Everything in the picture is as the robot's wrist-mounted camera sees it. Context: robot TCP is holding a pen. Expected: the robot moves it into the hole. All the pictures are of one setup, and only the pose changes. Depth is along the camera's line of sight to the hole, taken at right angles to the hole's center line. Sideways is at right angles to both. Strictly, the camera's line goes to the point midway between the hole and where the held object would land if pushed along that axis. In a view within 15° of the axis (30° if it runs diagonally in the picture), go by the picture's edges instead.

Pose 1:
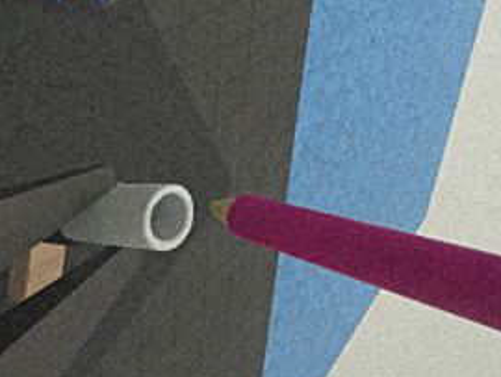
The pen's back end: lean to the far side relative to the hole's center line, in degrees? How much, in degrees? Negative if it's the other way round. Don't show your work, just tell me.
-13
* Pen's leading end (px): (206, 203)

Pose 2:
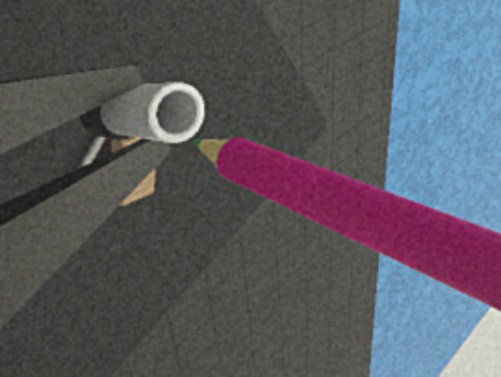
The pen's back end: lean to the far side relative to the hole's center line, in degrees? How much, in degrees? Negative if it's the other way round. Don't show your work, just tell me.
4
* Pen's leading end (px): (195, 141)

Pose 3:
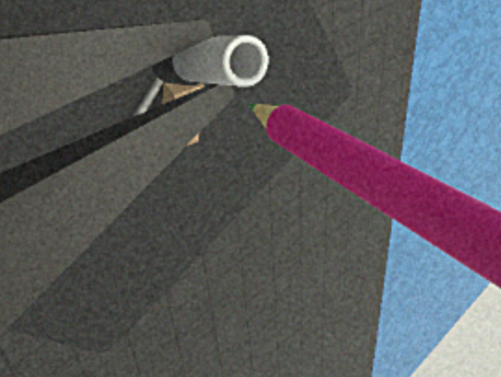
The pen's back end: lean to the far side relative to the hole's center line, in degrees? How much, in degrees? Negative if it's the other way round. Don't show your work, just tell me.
-4
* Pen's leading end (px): (251, 105)

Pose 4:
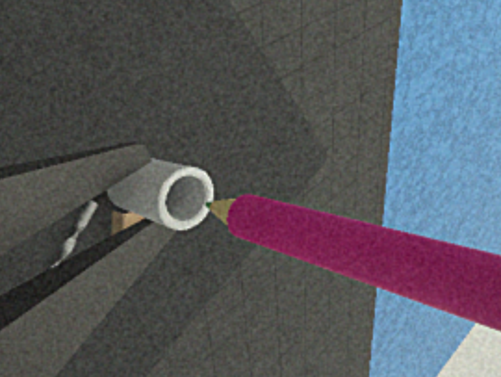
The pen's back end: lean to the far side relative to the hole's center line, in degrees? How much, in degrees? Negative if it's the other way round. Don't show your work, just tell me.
0
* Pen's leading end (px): (206, 203)

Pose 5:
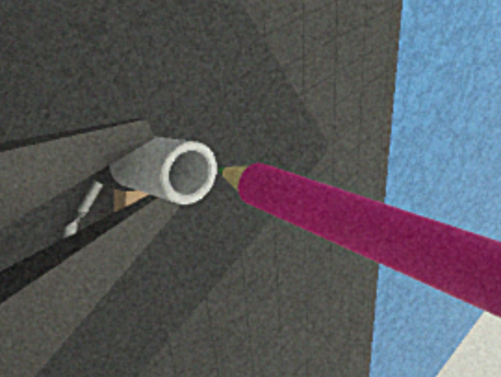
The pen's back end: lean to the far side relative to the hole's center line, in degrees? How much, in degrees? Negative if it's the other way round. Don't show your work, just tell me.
-1
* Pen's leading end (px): (219, 169)
